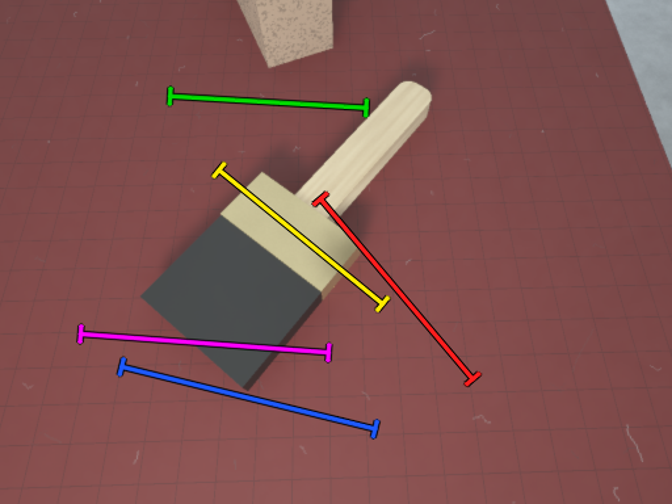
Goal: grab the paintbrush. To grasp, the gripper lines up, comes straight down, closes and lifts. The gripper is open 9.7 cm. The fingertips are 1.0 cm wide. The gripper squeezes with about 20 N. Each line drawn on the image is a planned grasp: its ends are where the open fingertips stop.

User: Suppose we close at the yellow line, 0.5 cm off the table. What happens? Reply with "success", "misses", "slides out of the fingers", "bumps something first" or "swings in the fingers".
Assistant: success
